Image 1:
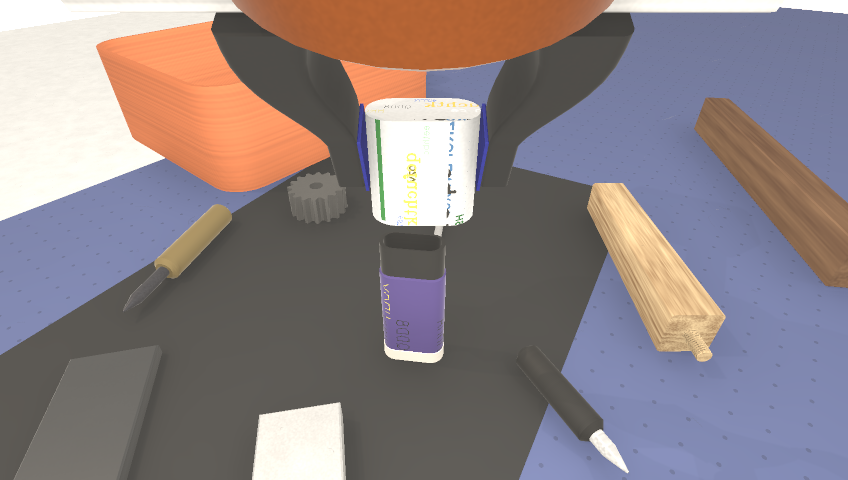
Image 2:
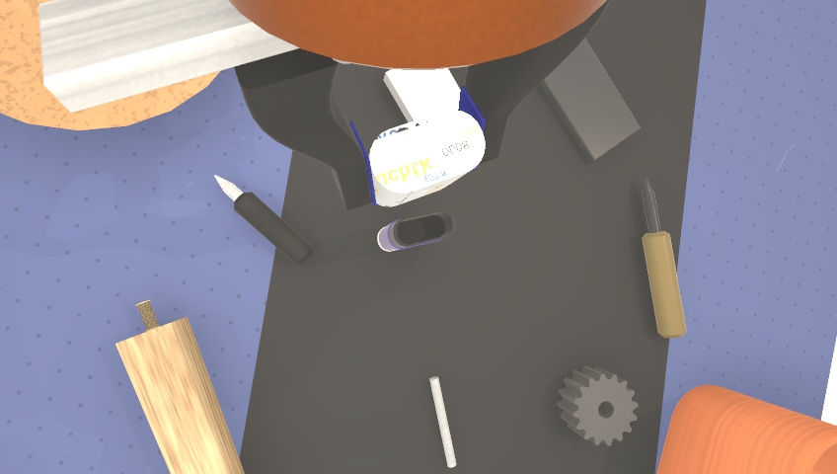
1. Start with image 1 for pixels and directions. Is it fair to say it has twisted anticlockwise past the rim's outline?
Yes
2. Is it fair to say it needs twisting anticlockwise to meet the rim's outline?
No
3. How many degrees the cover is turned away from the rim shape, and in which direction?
8° counterclockwise
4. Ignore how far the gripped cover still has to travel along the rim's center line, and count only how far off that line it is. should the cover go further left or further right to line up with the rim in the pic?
further left
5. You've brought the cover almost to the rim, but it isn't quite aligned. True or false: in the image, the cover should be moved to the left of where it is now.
True
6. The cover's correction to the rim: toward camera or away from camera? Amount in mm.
Away from camera, 17 mm.
